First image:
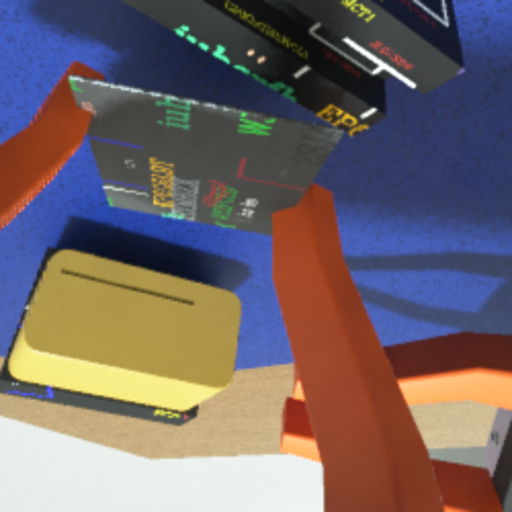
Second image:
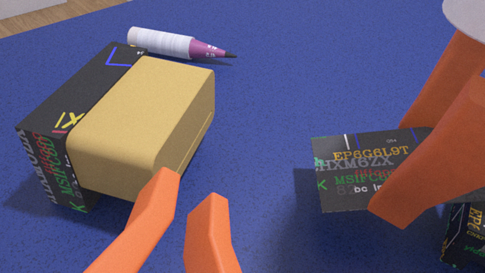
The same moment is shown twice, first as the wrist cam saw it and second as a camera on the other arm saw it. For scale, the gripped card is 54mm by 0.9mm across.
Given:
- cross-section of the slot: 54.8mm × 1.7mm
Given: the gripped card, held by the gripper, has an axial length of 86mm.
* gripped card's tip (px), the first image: [194, 220]
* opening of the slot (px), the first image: [129, 287]
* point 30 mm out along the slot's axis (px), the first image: [150, 260]
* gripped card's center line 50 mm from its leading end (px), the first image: [201, 167]
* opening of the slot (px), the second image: [195, 139]
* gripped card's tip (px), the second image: [315, 171]
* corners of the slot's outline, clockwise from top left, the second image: [211, 110], [211, 112], [176, 172], [176, 170]
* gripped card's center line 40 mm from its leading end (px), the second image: [392, 164]
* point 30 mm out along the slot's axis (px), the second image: [245, 151]
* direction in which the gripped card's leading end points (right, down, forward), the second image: [-0.99, 0.10, 0.13]
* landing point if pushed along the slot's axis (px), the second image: [193, 141]
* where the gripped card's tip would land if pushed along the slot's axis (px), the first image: [136, 291]

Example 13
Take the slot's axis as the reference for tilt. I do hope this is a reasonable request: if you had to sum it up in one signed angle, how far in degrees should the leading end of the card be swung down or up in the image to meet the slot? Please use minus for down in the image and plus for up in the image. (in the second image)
+19°

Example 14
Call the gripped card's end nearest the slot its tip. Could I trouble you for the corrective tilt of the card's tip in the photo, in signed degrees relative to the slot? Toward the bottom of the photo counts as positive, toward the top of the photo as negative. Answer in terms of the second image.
-19°

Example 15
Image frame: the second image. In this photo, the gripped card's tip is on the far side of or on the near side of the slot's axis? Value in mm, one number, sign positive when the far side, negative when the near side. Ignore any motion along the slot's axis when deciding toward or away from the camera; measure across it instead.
-2.7

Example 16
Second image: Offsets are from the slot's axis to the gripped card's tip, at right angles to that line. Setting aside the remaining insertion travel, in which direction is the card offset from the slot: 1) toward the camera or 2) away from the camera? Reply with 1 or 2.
1
